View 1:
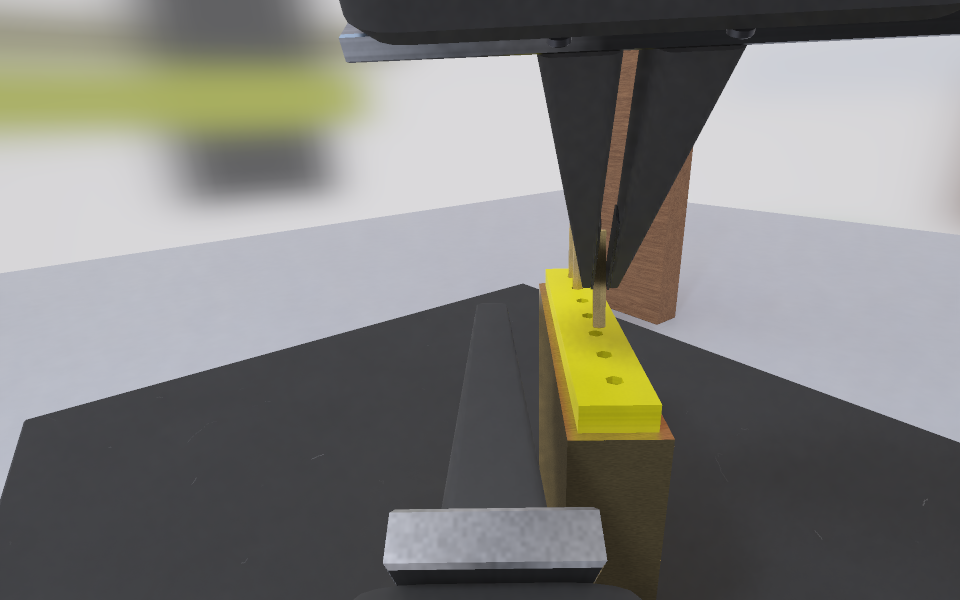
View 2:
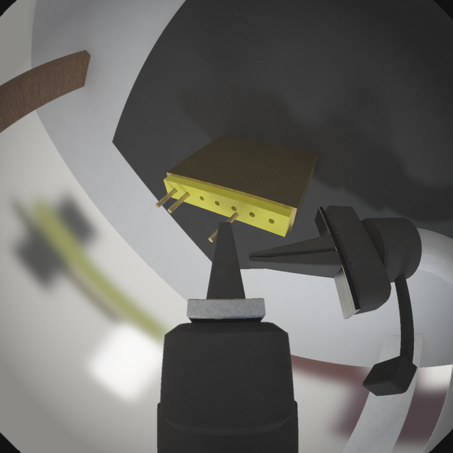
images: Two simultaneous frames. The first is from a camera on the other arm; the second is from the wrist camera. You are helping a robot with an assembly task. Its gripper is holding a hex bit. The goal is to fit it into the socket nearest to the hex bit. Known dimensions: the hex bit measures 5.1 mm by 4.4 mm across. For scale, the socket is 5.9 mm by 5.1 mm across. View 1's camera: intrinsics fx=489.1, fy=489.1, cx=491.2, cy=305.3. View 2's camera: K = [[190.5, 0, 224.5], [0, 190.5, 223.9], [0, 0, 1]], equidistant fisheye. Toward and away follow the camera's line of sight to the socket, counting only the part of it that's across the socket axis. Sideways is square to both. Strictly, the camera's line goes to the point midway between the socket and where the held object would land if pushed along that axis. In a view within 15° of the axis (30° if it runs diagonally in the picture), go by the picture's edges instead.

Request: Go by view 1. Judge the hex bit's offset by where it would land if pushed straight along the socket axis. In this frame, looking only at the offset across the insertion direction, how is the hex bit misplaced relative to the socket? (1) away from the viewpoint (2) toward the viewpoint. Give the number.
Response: 2
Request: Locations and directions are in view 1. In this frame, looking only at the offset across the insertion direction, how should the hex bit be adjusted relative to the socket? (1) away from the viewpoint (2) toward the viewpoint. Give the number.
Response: 1
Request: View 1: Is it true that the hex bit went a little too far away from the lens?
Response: No
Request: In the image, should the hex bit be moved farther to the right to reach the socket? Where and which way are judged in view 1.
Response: No
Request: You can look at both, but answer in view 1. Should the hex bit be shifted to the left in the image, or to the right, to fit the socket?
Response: It should be shifted to the left.
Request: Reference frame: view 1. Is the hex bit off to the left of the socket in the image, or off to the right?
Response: It's off to the right.
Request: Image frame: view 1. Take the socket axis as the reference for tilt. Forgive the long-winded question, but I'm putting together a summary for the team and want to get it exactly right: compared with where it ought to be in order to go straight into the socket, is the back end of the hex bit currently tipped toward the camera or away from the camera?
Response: Away
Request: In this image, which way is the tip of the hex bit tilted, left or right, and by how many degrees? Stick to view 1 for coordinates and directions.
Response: Right, 2 degrees
